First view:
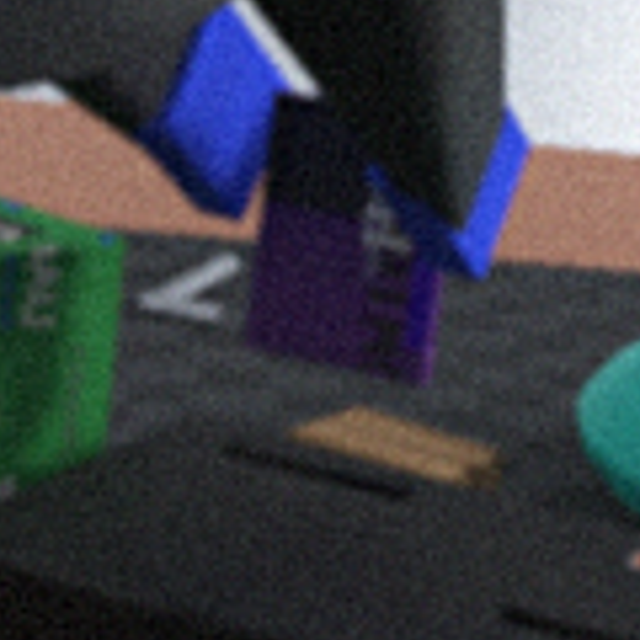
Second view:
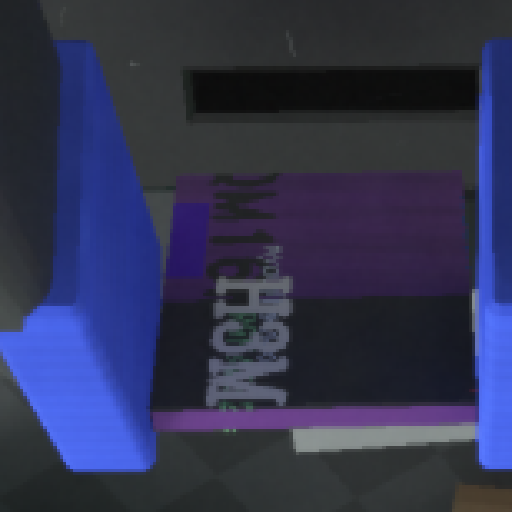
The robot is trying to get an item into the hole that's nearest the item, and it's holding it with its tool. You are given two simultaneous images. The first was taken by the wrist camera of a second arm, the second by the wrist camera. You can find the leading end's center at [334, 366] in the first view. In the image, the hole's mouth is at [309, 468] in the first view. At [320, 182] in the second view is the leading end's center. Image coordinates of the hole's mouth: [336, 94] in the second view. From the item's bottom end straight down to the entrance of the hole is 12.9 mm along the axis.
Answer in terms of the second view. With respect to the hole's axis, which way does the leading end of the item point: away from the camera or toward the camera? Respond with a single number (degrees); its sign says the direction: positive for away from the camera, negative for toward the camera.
-2.6

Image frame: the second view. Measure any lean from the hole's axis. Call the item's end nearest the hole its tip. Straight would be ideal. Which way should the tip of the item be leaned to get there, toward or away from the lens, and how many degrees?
Away from the lens, 2.6°

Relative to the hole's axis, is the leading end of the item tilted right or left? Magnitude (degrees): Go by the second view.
Left, 1.3 deg

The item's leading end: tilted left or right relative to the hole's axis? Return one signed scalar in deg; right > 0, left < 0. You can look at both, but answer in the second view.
-1.3

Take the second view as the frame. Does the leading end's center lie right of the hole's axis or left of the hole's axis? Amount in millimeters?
Left, 0.9 mm

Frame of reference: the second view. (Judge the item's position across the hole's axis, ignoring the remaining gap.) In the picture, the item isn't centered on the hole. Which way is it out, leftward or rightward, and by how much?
Leftward, 0.9 mm

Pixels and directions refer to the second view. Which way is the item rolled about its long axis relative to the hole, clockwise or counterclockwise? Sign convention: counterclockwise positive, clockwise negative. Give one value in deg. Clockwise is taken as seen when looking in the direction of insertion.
0.0

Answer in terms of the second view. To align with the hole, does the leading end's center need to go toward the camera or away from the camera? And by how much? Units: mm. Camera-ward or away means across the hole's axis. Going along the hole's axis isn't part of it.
Toward, 1.7 mm

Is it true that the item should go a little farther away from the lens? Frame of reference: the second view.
No
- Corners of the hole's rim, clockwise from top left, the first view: [209, 447], [223, 440], [411, 491], [398, 498]
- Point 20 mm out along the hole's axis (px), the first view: [328, 310]
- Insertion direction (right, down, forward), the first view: [-0.11, 0.97, 0.22]
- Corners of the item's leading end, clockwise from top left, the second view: [177, 174], [462, 168], [462, 191], [180, 196]
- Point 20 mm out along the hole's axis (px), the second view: [329, 207]
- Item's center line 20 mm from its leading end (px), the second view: [317, 321]
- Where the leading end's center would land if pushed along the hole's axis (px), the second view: [325, 112]
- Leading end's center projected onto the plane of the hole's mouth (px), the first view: [322, 467]
